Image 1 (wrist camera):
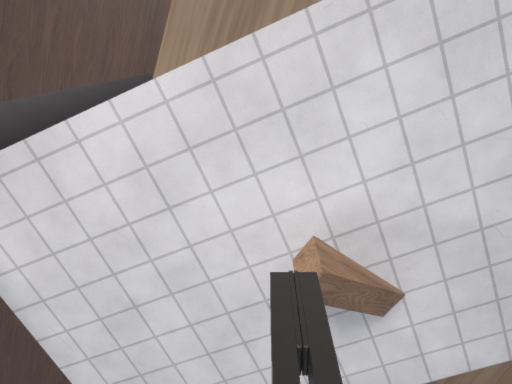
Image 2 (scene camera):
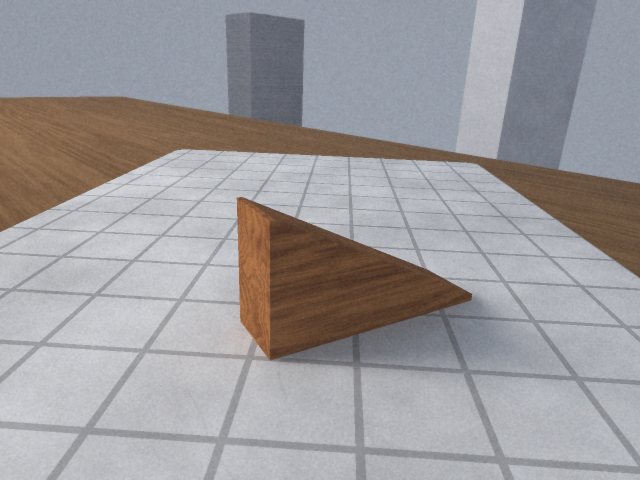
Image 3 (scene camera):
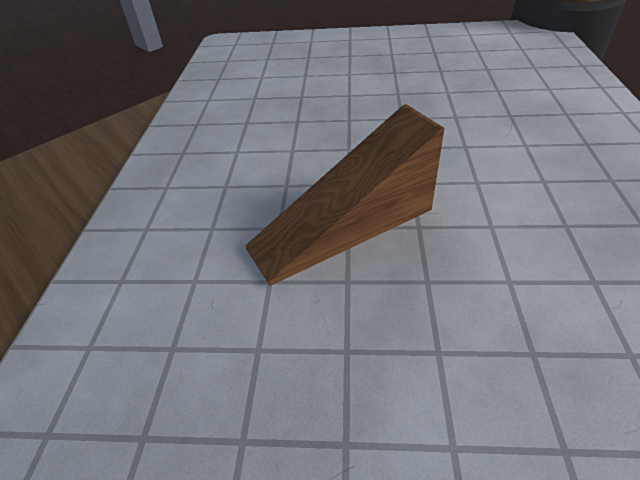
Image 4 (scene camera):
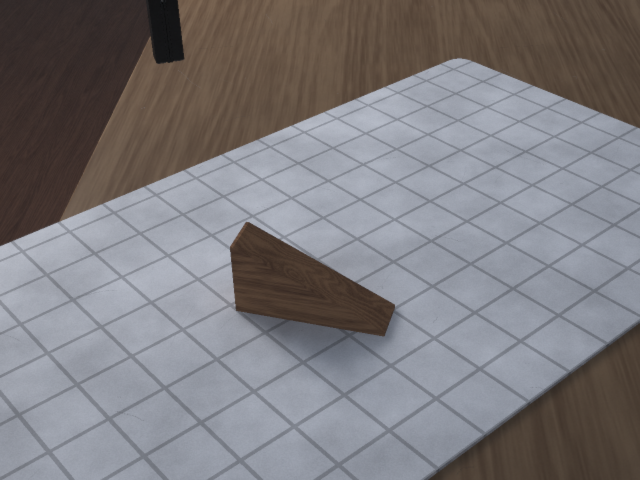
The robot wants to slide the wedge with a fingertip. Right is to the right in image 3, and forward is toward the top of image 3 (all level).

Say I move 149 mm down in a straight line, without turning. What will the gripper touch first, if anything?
The table
